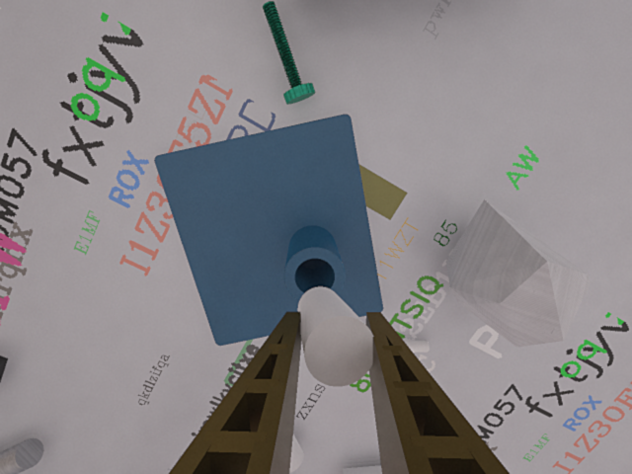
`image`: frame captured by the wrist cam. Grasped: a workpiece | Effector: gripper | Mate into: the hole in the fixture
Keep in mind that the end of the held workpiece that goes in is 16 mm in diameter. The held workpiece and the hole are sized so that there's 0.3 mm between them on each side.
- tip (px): (319, 308)
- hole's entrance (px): (314, 277)
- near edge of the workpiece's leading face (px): (317, 287)
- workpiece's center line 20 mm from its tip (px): (330, 331)
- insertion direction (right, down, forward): [-0.03, -0.26, 0.97]
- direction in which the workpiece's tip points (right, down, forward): [-0.14, -0.08, 0.99]
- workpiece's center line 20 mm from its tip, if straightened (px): (323, 343)
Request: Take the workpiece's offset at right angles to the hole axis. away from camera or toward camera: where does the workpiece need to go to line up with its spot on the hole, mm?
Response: toward camera, 0.7 mm
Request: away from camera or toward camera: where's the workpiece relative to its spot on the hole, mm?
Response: away from camera, 0.7 mm
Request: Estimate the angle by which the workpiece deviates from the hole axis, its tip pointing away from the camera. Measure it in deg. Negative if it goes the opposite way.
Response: 9
